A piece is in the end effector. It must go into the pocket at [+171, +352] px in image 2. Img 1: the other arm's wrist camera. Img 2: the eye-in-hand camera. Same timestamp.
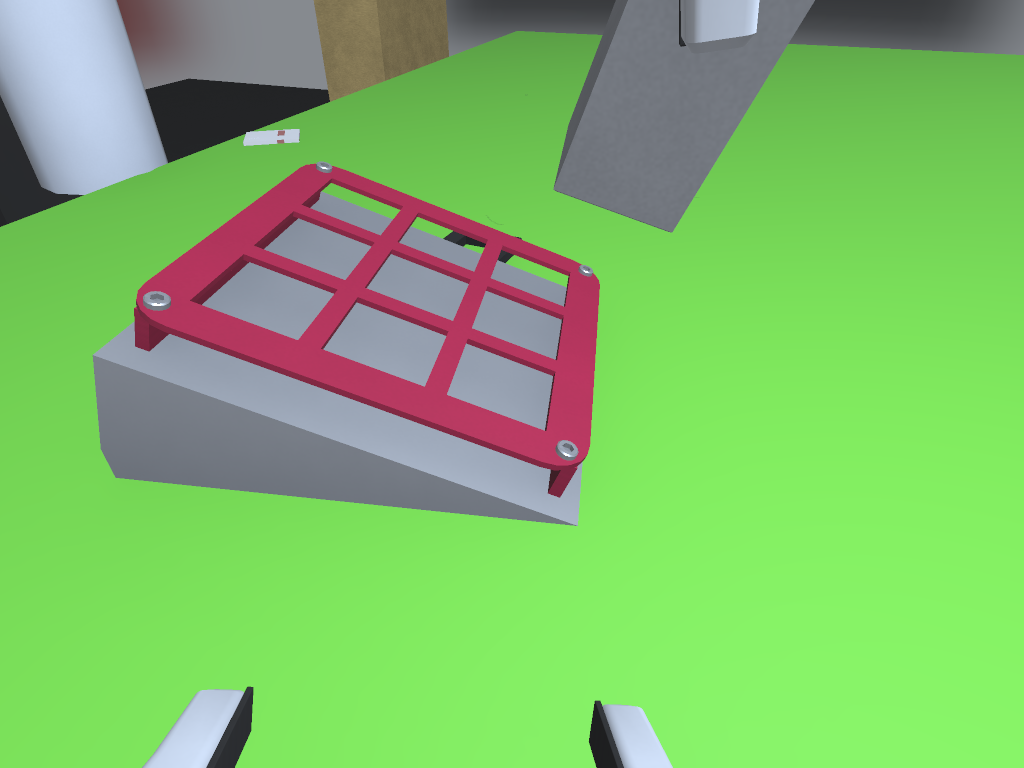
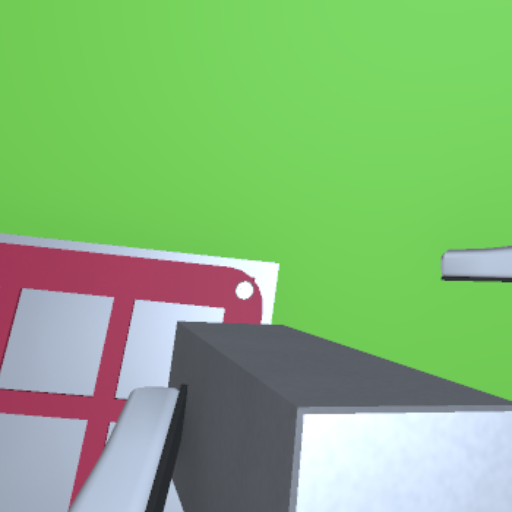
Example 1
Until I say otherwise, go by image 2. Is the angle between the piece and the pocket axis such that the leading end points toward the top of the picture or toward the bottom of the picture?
up
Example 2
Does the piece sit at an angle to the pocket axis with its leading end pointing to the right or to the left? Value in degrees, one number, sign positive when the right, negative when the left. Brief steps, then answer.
Leading end at [224, 381]
50 mm back along its center line: [311, 460]
If it were straight, that would be at [192, 446]
The difference has a component of 119.7 px to the right
At about 9.88 px/mm, that's 119.7 / 9.88 = 12.1 mm
Its back end leans asin(12.1 / 50) = 14° that way, so its leading end points to the left
Final answer: -14
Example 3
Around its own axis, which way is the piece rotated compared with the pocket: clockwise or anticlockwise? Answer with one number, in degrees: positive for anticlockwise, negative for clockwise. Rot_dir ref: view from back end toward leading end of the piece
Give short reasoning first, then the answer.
Across its leading end, its midline runs from [217, 442] to [231, 322]
Matched to the pocket, that would run from [214, 442] to [233, 323]
So it's rolled about 3° anticlockwise
Final answer: 3
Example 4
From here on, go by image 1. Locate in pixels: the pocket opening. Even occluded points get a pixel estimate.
[504, 382]
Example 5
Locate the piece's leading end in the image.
[616, 177]
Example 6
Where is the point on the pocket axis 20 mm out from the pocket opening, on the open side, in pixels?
[535, 313]
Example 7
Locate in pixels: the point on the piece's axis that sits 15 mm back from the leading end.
[659, 88]
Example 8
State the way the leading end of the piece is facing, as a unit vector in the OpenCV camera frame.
[-0.28, 0.57, 0.77]
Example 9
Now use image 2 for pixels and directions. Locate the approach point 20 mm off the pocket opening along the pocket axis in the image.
[158, 360]
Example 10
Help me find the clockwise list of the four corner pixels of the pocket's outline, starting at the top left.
[134, 299], [224, 308], [209, 407], [113, 399]
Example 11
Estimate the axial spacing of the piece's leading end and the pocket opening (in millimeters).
57.9 mm
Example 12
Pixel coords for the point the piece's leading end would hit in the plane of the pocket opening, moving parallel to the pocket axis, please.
[238, 351]
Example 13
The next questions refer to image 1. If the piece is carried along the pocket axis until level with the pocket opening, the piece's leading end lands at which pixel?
[500, 431]
